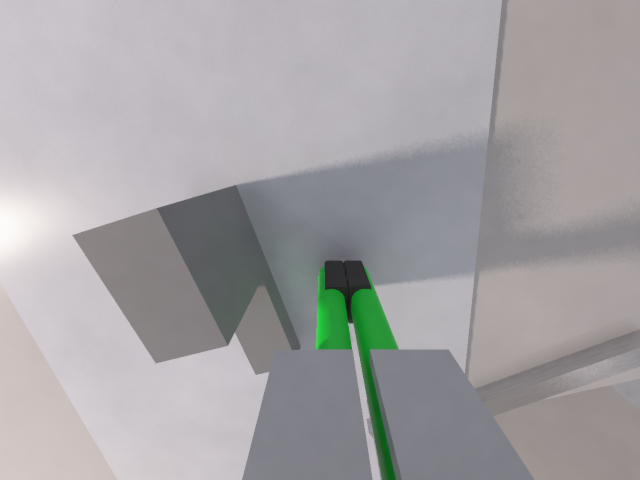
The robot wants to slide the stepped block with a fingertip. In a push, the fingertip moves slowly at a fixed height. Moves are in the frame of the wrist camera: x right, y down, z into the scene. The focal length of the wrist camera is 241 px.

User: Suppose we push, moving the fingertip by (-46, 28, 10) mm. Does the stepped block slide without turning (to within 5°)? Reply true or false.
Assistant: false
